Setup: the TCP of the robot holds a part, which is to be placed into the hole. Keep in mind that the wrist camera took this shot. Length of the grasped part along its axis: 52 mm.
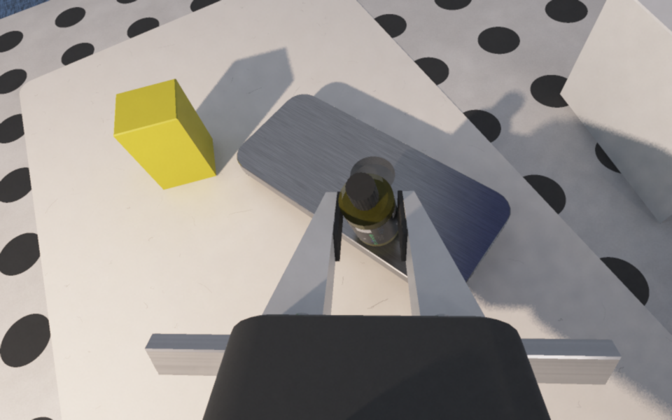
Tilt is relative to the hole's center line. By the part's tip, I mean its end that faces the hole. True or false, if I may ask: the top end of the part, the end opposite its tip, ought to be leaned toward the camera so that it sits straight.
False
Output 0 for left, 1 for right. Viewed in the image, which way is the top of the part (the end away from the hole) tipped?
0
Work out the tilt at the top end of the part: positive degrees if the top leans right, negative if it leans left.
-6°
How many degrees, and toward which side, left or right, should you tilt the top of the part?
6 degrees, right
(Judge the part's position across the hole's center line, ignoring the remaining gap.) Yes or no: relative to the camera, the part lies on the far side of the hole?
No
